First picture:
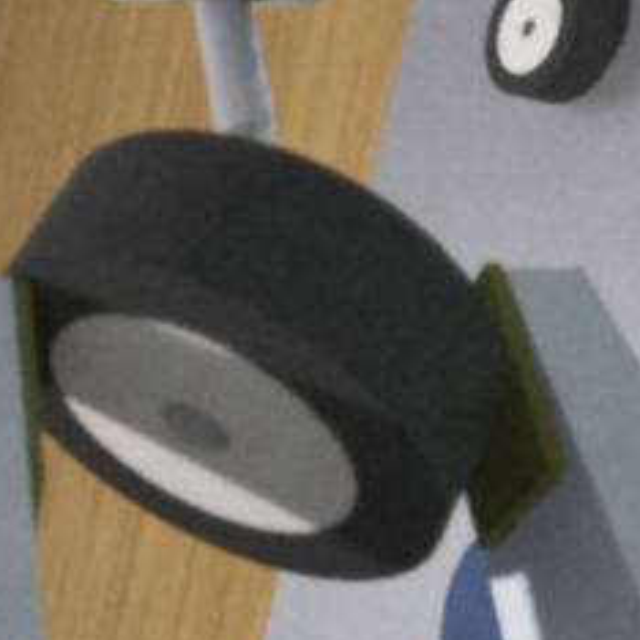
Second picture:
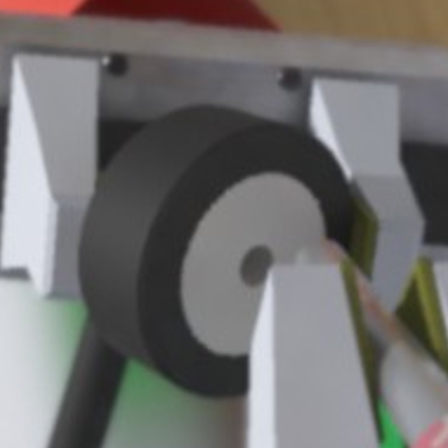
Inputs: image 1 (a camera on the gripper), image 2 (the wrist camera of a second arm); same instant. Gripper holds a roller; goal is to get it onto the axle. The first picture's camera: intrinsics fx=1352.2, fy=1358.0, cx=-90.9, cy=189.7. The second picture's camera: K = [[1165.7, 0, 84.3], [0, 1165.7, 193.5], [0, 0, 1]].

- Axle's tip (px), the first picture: x=249, y=149
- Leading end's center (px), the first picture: x=269, y=295
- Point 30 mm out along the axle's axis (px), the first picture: x=299, y=410
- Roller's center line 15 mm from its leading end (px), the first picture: x=196, y=424
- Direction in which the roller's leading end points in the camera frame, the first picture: [0.54, -0.69, 0.48]
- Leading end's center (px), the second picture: x=256, y=266
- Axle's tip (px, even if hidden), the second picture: x=318, y=260
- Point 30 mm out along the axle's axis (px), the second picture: x=276, y=203
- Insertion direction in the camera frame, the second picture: [0.01, 0.23, -0.97]
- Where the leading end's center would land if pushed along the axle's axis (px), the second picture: x=284, y=317
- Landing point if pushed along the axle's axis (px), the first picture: x=233, y=102

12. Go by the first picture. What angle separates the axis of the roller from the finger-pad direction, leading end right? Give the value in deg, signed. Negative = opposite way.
34

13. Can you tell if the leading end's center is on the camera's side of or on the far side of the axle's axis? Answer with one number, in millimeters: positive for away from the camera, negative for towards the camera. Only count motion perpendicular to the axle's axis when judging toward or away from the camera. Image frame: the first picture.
-8.4

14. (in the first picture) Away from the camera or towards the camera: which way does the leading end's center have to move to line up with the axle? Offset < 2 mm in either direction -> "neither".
Away

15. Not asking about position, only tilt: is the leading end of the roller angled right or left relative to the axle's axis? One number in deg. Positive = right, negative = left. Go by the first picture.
31

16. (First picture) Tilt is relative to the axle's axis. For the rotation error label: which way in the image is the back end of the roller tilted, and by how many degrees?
Left, 31°
